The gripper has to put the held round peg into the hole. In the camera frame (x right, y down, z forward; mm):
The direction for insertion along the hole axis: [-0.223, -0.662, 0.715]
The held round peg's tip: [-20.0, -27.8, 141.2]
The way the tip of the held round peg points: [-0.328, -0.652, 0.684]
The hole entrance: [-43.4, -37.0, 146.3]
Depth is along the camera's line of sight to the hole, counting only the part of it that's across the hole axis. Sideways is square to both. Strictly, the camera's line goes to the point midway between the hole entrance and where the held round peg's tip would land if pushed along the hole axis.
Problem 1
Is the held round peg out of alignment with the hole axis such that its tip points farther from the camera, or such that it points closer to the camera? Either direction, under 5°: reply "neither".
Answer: neither

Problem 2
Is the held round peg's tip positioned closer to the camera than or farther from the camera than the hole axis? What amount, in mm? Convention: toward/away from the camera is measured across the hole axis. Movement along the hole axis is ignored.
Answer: farther, 2.6 mm

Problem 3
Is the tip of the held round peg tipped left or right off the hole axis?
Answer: left

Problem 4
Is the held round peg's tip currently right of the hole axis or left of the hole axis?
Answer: right
